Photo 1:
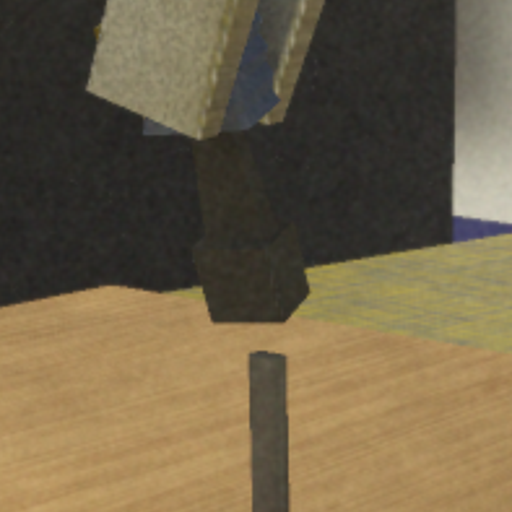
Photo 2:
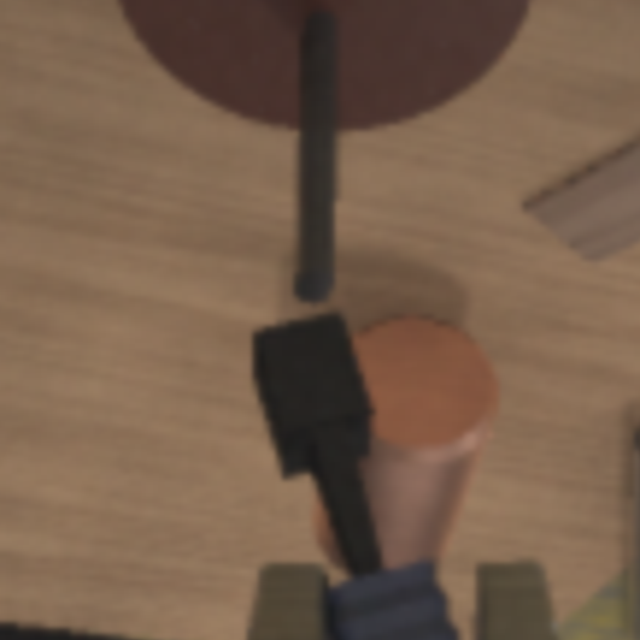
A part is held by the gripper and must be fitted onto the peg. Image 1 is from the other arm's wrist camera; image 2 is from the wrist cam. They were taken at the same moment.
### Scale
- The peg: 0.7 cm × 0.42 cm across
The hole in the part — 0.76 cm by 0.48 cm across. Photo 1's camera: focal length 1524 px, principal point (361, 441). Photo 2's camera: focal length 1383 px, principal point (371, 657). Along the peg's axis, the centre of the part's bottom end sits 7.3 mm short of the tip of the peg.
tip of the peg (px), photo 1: (267, 355)
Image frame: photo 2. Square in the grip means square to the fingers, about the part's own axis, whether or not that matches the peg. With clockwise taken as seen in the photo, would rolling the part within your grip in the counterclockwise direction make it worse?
No
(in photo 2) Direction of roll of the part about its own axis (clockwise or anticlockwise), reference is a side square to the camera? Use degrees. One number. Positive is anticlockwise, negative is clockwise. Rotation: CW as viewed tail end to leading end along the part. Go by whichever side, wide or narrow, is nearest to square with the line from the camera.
-9
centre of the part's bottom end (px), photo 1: (261, 308)
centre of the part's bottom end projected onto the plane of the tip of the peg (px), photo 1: (262, 351)
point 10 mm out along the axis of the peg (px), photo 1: (266, 295)
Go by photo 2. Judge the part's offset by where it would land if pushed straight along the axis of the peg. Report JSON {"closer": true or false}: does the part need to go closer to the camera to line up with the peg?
{"closer": true}
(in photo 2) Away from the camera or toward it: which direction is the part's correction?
Toward the camera.
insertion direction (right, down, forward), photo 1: [0.00, 0.96, 0.29]
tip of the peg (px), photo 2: (314, 287)
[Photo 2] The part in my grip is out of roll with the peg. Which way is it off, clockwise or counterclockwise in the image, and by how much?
Counterclockwise, by 15°.
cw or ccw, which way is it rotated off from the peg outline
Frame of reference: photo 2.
ccw
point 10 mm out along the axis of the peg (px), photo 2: (313, 358)
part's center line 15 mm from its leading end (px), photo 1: (239, 224)
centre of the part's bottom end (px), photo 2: (296, 347)
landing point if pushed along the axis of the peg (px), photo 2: (297, 296)
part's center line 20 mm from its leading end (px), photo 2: (343, 496)
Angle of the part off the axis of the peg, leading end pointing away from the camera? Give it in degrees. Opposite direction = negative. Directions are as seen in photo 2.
-5
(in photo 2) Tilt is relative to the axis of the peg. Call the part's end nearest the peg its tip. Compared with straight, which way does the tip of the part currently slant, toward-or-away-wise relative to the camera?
Toward the camera
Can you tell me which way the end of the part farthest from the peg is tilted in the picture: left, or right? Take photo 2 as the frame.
Right
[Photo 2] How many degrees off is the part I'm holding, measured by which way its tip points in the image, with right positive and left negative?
-17°
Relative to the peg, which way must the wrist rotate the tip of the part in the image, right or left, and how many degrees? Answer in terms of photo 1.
Left, 12 degrees
